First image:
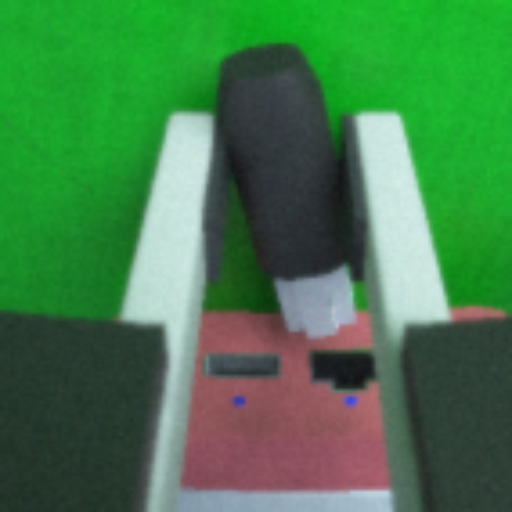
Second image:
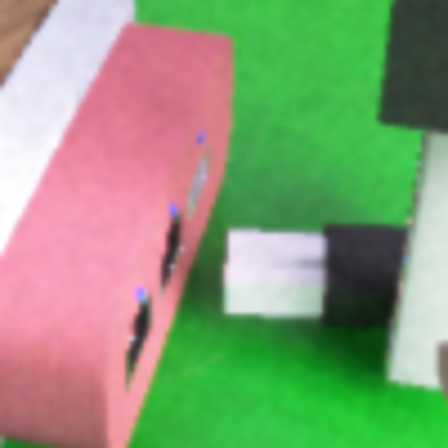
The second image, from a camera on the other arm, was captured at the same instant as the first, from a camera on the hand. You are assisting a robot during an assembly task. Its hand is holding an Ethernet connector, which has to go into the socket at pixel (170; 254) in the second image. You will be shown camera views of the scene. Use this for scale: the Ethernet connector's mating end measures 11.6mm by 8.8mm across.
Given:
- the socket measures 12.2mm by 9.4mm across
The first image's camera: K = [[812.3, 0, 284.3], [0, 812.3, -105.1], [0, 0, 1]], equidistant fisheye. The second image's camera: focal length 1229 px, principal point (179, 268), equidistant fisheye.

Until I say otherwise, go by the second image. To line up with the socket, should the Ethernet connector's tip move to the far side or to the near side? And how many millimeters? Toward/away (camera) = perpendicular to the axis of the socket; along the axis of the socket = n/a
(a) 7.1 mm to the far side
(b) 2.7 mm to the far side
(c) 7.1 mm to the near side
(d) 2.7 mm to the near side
c
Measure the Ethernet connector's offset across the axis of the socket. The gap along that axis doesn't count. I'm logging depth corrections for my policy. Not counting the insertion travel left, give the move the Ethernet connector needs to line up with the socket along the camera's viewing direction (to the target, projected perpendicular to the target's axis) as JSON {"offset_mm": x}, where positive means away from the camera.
{"offset_mm": -7.1}
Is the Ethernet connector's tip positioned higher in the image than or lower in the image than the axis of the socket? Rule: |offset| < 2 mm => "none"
none
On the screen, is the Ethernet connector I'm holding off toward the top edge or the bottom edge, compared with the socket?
bottom
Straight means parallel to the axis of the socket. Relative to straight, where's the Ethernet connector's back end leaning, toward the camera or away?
It's leaning away from the camera.
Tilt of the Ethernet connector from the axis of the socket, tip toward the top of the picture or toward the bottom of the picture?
Down
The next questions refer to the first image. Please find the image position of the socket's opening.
(347, 365)
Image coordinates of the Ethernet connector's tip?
(321, 315)
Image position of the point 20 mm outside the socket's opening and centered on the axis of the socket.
(353, 284)
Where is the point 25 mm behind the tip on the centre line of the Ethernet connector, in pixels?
(294, 206)
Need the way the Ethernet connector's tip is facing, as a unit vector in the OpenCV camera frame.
[0.19, 0.95, 0.25]
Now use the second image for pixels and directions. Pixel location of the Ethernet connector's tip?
(225, 271)
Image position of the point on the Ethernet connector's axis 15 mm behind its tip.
(322, 274)
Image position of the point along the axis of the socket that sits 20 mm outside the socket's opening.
(303, 276)
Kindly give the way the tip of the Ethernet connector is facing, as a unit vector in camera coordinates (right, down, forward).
[-1.00, -0.03, 0.03]
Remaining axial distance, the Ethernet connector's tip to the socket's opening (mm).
7.5 mm
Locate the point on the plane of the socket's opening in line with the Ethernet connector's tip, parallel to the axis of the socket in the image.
(177, 263)
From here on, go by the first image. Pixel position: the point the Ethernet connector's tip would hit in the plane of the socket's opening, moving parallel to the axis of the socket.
(320, 344)
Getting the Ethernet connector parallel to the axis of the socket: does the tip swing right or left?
Left
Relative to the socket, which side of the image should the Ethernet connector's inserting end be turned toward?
Left
